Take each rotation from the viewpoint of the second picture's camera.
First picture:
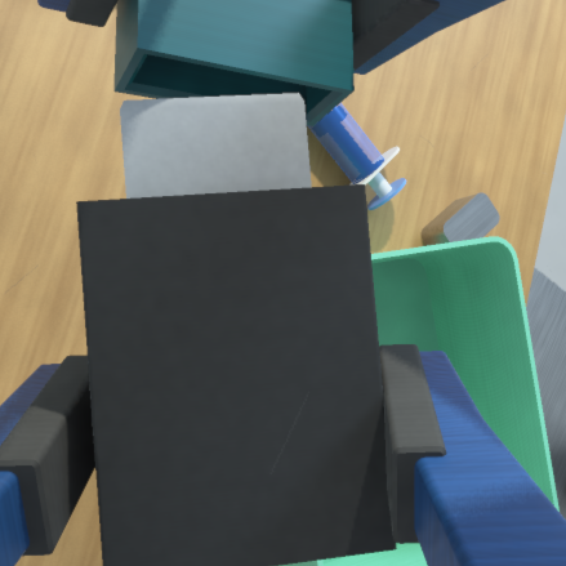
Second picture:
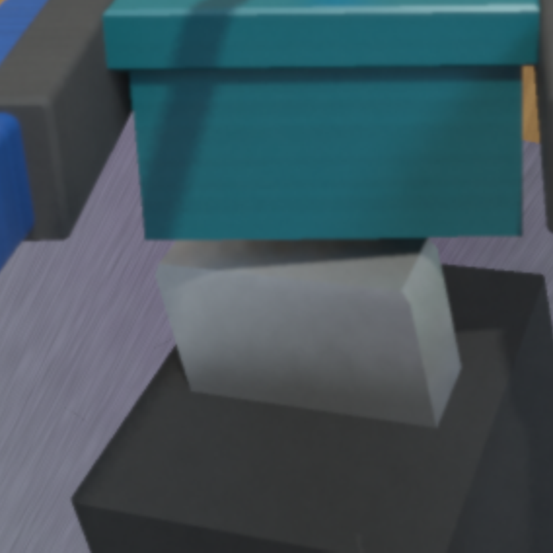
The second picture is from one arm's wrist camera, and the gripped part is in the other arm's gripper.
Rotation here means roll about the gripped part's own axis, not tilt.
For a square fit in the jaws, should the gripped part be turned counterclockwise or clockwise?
Clockwise

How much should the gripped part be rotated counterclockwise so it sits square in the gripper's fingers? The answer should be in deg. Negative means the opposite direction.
-9
